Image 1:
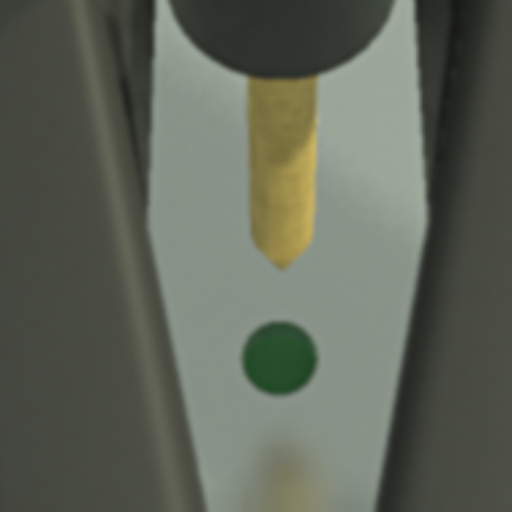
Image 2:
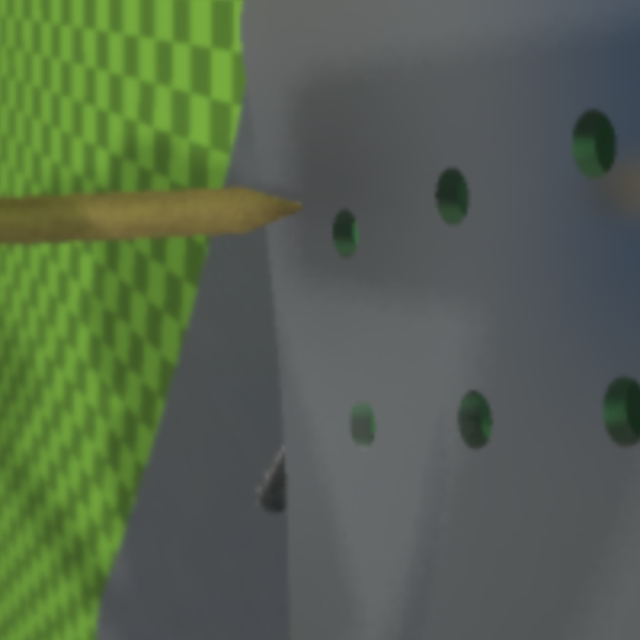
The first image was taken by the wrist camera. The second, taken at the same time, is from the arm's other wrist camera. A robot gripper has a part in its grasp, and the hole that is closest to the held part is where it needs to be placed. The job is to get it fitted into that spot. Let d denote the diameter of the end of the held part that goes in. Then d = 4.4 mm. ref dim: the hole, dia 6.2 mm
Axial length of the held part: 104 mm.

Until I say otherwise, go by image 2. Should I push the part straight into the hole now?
Yes. It's lined up and straight, so slide it straight in.
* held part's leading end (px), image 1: (281, 266)
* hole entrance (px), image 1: (279, 358)
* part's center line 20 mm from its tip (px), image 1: (281, 145)
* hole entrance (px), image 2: (452, 196)
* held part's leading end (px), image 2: (300, 207)
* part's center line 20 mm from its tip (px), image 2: (117, 216)
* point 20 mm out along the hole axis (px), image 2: (297, 205)
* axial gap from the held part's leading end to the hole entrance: 19.8 mm
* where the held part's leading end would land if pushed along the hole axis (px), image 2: (454, 198)
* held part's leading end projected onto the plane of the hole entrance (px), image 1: (282, 364)
